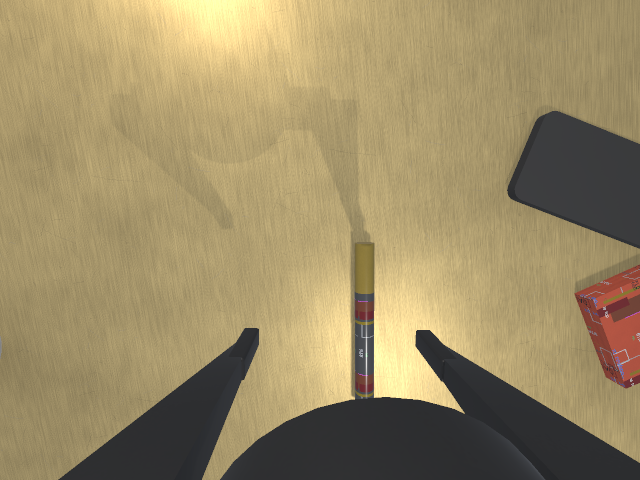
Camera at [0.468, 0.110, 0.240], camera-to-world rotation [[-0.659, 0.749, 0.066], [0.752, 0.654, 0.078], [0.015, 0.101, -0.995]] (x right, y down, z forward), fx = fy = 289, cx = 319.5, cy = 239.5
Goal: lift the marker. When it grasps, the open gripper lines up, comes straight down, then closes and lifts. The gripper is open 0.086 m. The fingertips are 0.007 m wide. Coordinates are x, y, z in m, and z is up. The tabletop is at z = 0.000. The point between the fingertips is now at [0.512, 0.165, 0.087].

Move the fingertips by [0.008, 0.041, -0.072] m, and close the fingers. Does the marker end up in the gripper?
No.
